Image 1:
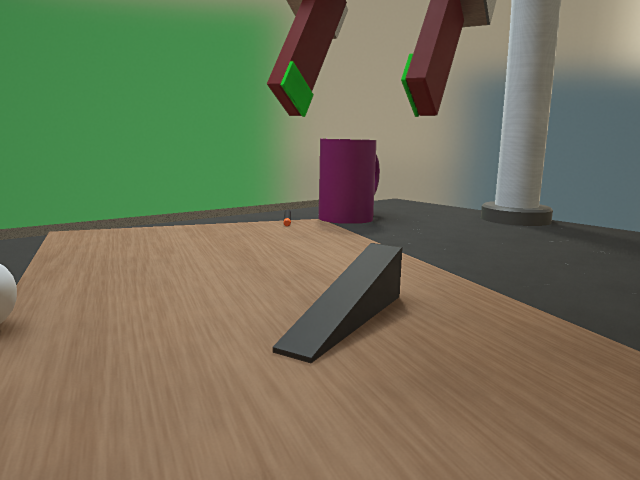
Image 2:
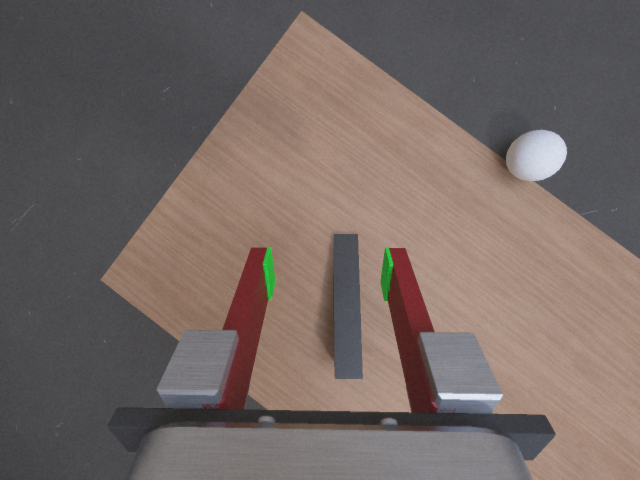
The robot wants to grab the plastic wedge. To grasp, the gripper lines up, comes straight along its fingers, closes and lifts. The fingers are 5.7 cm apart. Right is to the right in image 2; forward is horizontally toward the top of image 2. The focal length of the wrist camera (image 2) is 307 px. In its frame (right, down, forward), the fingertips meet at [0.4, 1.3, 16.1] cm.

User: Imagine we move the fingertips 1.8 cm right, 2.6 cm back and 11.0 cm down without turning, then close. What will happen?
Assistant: It's held firmly, and lifts cleanly.
